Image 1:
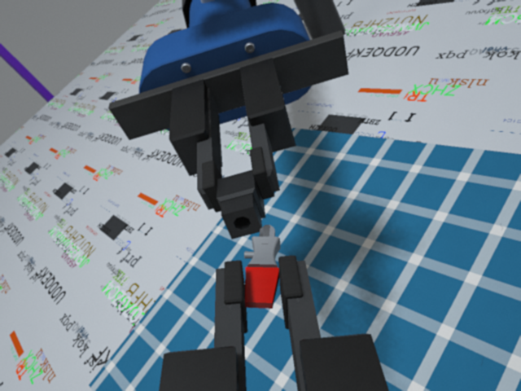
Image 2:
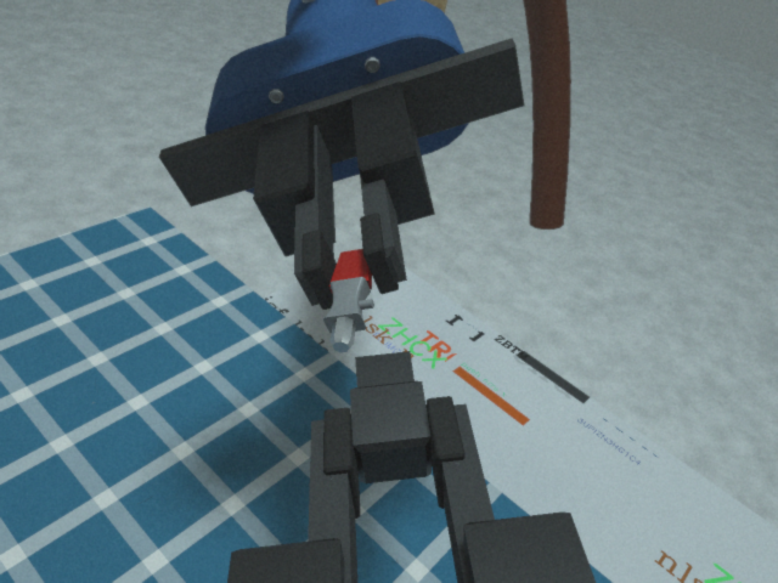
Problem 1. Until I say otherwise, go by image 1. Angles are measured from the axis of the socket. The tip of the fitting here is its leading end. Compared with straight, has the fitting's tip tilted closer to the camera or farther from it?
Closer to the camera.
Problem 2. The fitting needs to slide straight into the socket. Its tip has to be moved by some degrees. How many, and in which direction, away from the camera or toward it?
3 degrees, away from the camera.
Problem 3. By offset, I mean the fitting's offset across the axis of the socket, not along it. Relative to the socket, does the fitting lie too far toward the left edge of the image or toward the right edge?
It lies too far toward the right edge.
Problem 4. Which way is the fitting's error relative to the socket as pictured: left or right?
Right
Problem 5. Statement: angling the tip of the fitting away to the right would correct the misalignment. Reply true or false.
false
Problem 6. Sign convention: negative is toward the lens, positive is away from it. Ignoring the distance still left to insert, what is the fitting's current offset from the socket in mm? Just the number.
-2.9
